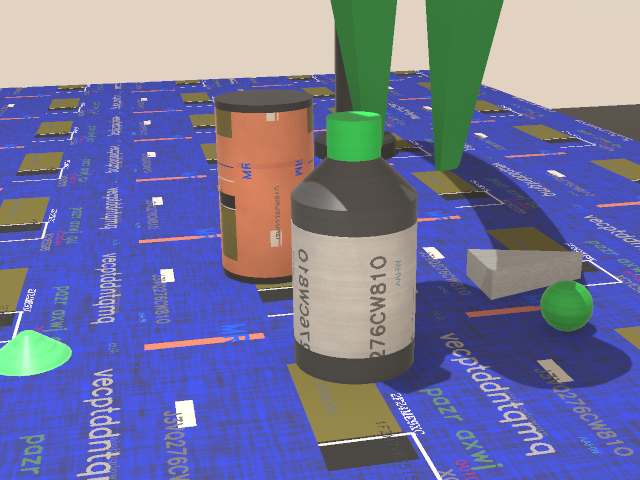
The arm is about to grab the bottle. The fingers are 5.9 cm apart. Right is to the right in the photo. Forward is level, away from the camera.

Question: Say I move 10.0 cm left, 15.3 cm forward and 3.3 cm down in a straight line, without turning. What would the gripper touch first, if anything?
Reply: The can
